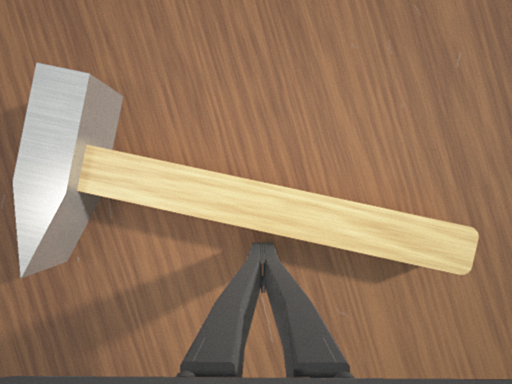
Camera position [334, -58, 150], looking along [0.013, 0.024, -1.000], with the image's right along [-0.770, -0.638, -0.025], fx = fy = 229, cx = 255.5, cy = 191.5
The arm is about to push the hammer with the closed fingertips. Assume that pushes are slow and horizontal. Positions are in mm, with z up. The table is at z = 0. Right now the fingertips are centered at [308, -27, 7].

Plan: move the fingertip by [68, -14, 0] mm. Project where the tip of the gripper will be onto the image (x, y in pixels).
[193, 168]

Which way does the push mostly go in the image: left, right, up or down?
up

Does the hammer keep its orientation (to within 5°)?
No.

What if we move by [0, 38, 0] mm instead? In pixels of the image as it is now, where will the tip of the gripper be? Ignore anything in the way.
[223, 301]

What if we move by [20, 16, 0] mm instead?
[221, 254]

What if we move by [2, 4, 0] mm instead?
[256, 257]
